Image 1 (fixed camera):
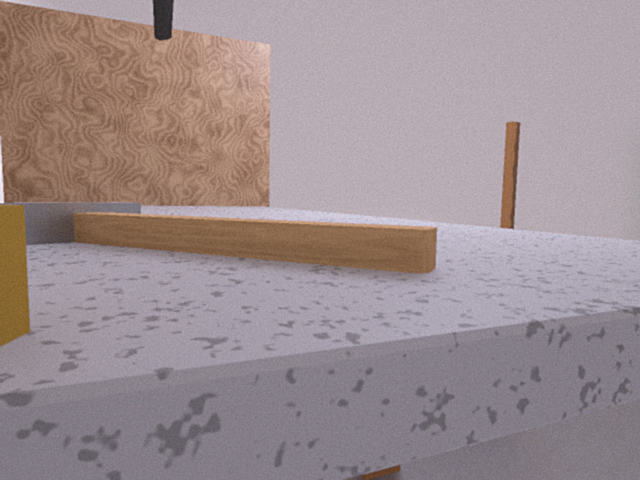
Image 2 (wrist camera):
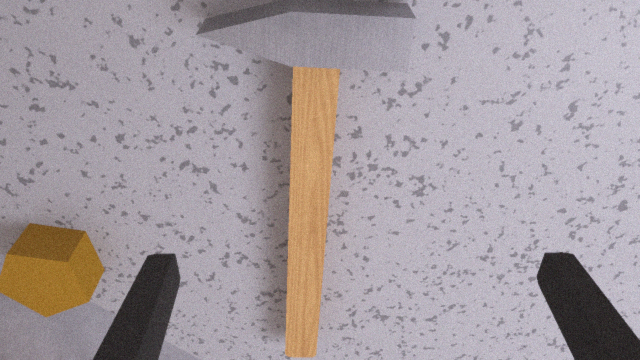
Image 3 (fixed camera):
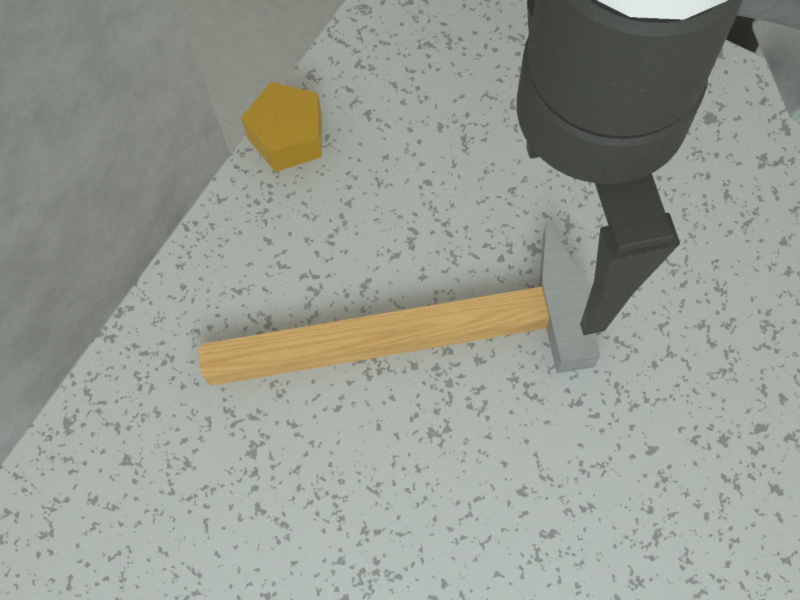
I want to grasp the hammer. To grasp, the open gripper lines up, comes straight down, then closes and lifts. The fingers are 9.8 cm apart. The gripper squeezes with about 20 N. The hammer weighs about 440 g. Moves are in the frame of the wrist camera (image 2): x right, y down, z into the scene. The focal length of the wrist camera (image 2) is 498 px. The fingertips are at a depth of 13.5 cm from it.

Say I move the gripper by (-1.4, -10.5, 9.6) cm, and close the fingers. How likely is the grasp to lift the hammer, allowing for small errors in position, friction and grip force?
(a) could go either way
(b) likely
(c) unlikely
c

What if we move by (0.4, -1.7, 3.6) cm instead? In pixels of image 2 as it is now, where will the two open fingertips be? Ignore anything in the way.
(218, 198) and (504, 198)
